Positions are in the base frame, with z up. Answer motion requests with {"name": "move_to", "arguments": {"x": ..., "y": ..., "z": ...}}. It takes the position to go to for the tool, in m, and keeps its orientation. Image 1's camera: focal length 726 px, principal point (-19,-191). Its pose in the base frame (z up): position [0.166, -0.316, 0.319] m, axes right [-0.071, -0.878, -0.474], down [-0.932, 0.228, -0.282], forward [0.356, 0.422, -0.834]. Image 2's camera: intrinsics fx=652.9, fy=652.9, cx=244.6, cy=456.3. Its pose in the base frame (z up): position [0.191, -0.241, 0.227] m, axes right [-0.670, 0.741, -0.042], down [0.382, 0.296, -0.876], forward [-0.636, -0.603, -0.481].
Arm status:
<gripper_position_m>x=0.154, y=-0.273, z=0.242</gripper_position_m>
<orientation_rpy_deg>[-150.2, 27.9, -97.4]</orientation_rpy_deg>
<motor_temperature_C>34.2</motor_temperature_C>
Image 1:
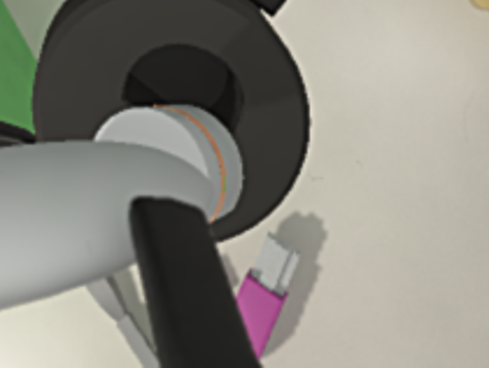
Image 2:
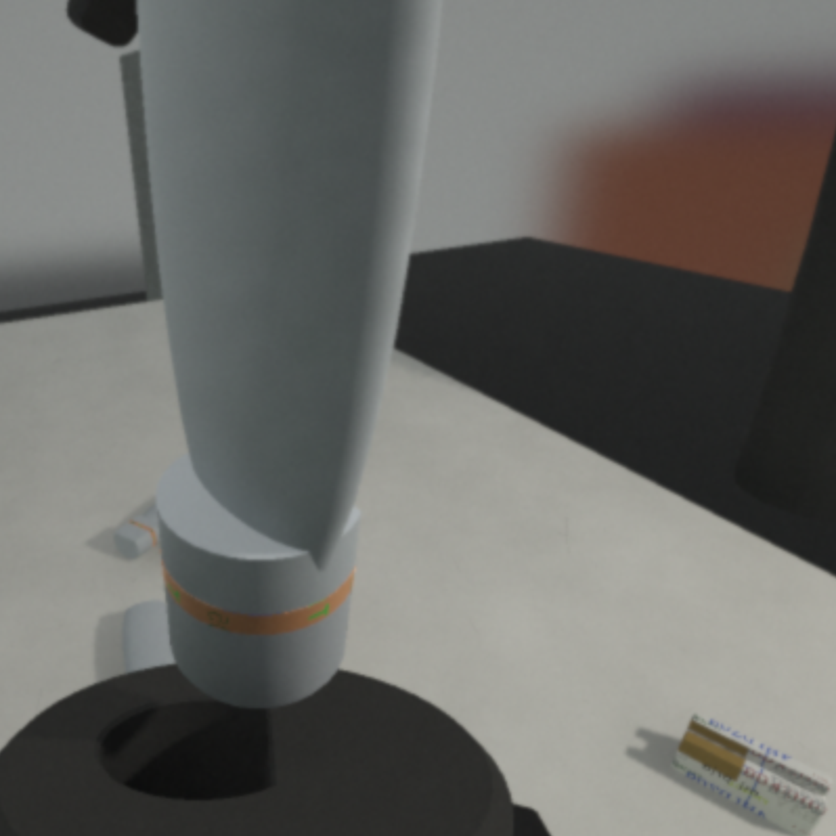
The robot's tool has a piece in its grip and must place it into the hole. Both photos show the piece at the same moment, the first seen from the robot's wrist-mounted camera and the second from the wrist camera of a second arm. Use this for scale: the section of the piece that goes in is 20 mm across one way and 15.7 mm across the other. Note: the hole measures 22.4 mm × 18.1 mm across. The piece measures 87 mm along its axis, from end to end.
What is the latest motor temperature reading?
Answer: 34.2 C
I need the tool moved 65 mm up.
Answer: {"name": "move_to", "arguments": {"x": 0.154, "y": -0.273, "z": 0.307}}
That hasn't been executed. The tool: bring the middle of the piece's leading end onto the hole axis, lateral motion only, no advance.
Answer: {"name": "move_to", "arguments": {"x": 0.161, "y": -0.275, "z": 0.244}}
